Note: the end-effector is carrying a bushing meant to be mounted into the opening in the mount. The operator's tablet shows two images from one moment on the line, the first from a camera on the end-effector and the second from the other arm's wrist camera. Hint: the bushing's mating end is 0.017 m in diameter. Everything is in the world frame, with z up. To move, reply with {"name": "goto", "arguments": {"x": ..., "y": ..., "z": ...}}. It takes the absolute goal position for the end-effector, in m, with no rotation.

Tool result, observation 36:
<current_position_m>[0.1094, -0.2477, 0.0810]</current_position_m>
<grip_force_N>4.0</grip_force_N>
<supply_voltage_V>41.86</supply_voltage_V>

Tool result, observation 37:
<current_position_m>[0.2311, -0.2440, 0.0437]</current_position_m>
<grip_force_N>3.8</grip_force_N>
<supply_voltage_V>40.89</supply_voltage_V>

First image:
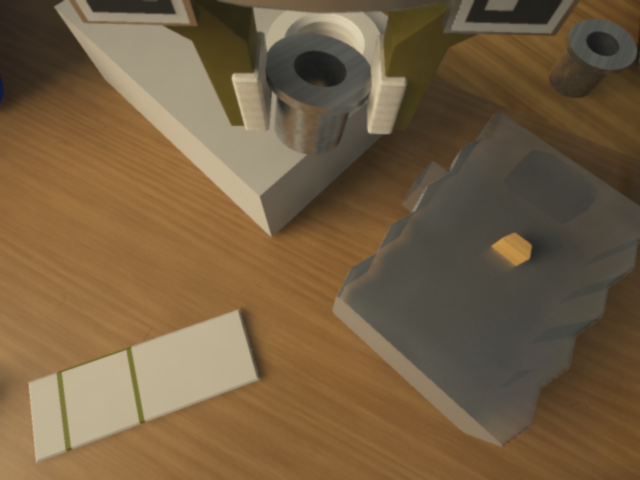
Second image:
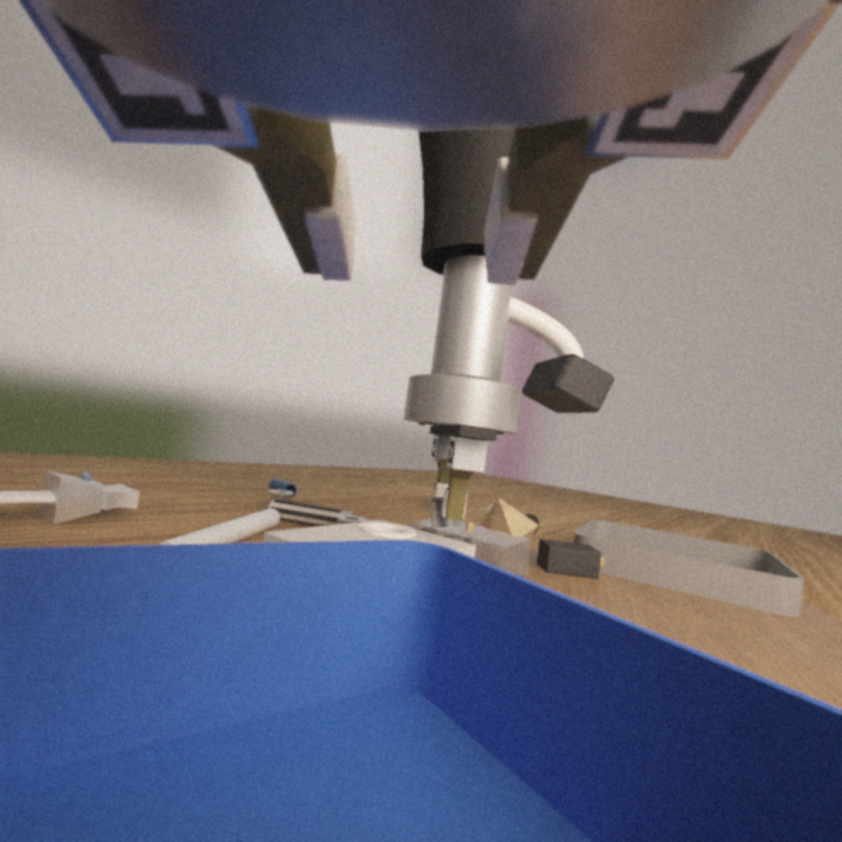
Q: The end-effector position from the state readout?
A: [0.2311, -0.2440, 0.0437]

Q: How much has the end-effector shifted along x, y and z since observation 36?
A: [0.1217, 0.0037, -0.0373]

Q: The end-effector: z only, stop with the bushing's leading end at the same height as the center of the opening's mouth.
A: {"name": "goto", "arguments": {"x": 0.2311, "y": -0.2440, "z": 0.0386}}

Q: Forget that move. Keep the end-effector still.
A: {"name": "goto", "arguments": {"x": 0.2311, "y": -0.2440, "z": 0.0437}}

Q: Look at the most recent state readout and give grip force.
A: 3.8 N
